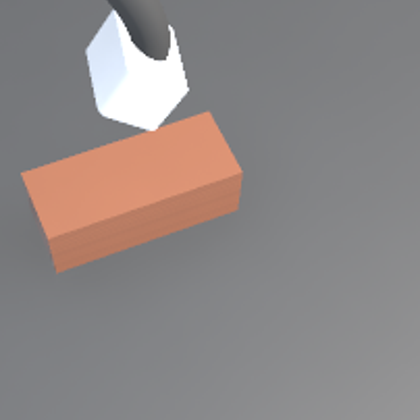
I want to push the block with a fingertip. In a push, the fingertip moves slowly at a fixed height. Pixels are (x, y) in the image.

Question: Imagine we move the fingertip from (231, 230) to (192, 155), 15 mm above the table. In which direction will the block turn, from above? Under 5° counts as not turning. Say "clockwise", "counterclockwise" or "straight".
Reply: counterclockwise
